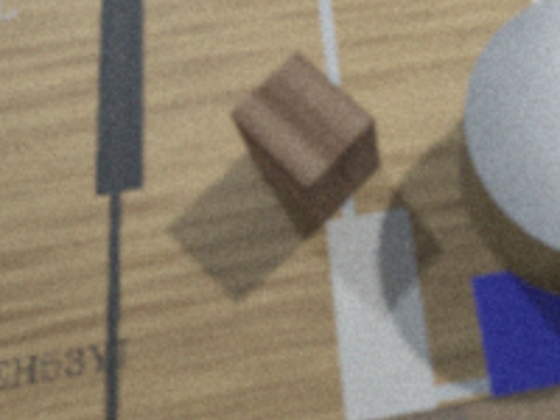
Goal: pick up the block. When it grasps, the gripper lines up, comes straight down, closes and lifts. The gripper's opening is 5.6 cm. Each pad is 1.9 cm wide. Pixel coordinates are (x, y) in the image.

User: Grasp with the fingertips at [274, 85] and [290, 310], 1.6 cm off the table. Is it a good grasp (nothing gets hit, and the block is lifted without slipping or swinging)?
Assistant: No
